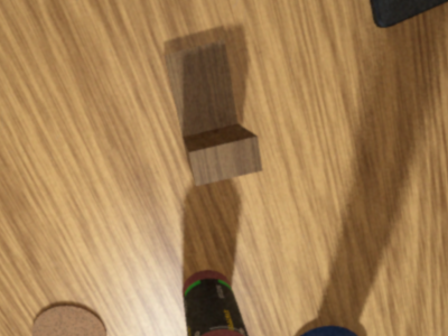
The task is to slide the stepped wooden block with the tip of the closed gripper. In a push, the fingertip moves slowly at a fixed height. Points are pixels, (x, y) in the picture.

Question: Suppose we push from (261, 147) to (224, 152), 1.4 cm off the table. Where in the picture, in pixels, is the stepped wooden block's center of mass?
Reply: (213, 133)

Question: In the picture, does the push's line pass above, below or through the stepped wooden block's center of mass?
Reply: Below it

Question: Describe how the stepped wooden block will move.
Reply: It slides, and turns clockwise by about 25° (seen from above).
